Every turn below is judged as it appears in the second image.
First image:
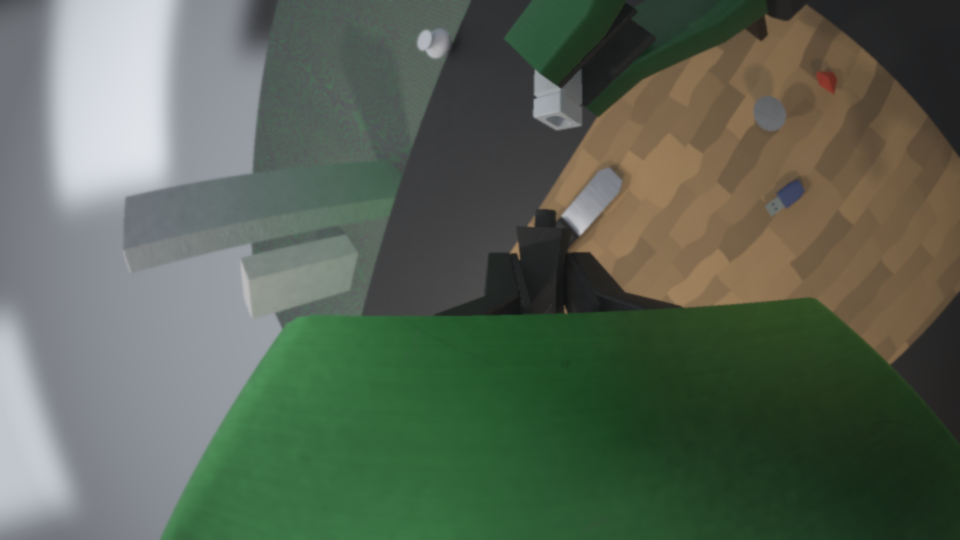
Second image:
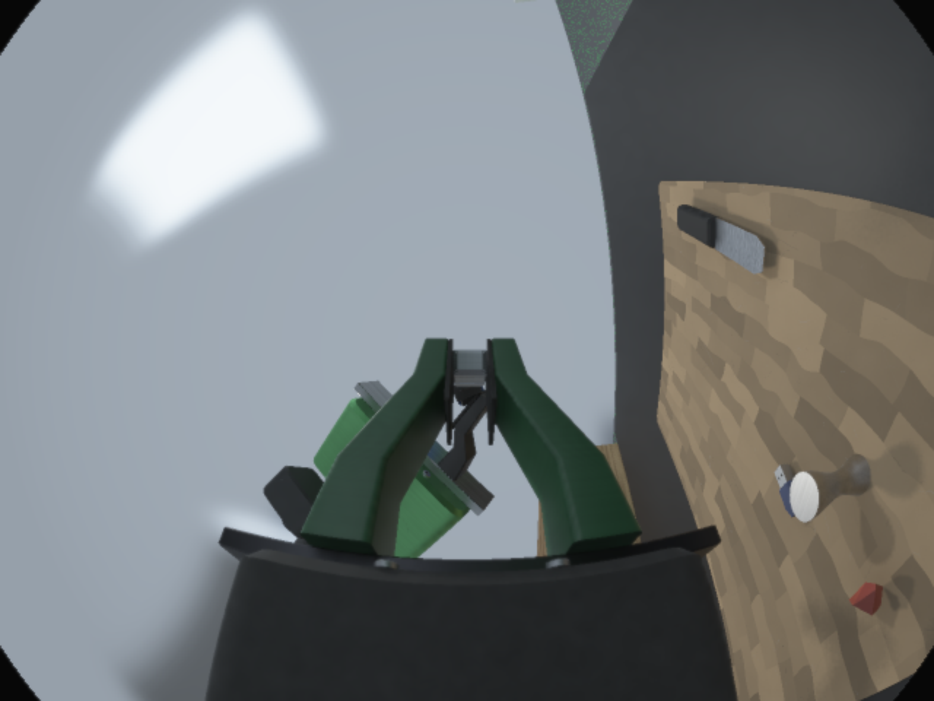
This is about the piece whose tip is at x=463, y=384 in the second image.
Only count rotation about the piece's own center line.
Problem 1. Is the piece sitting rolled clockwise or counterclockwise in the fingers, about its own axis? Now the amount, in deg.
25 degrees clockwise
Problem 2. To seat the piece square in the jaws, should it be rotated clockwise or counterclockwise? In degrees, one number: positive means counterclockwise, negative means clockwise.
25
